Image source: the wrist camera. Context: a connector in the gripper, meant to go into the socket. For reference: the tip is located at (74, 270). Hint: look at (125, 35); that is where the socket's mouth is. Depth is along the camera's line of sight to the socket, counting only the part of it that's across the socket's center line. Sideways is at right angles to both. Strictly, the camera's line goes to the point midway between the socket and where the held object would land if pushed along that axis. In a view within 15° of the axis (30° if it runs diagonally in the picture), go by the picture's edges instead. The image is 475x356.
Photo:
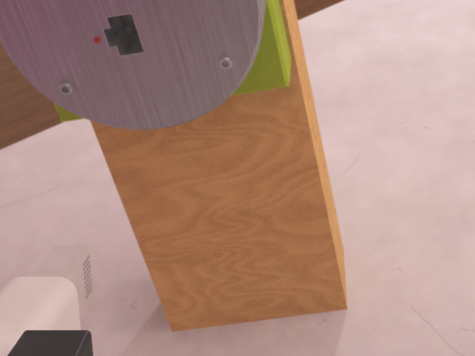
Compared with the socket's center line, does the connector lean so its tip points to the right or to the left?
right

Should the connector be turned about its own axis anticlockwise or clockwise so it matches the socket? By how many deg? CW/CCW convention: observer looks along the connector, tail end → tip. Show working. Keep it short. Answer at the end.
Across its tip, its midline runs from (52, 270) to (97, 270)
Matched to the socket, that would run from (53, 274) to (96, 267)
So it's rolled about 10° clockwise
Answer: anticlockwise, 10 degrees

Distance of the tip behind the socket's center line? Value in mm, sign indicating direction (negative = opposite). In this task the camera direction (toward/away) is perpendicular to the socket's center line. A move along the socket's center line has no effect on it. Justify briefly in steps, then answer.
Tip at (74, 270), socket at (125, 35)
Gap along the axis ≈ 76.8 mm
Pushed straight in, it lands at (155, 87)
Its miss has a component of 34.1 px away from the viewer
Scale that way ≈ 2.94 px/mm
Offset = 34.1 / 2.94 = 11.6 mm
Answer: 11.6

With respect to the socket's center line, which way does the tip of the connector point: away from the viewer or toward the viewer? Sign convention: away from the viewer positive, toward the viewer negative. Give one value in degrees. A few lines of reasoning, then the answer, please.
If it were straight, the connector would be seen about 47° from end-on
It's seen about 35° from end-on
Its tail end leans 47 - 35 = 12° toward the viewer, so its tip points away from the viewer
Answer: 12
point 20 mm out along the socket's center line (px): (106, 65)
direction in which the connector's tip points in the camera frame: [0.00, -0.23, 0.97]
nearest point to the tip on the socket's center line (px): (23, 201)
